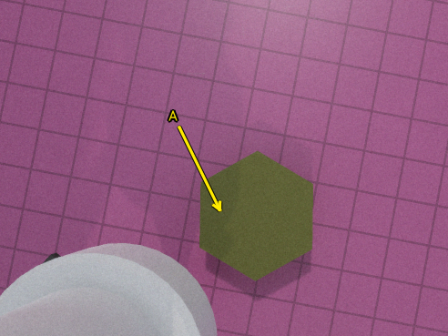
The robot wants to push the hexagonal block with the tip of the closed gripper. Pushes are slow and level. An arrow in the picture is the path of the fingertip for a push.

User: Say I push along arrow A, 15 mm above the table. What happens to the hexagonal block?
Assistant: It slides, and turns counterclockwise by about 20° (seen from above).
